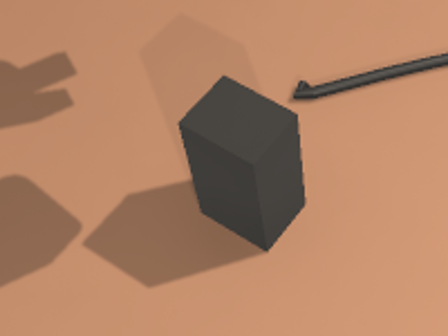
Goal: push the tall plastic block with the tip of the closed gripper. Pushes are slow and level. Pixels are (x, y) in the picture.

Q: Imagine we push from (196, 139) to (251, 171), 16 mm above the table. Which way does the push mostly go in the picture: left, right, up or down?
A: right

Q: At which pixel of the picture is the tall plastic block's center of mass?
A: (246, 166)

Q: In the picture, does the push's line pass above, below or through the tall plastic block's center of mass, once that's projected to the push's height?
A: Above it

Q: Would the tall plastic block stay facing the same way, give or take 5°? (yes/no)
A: no
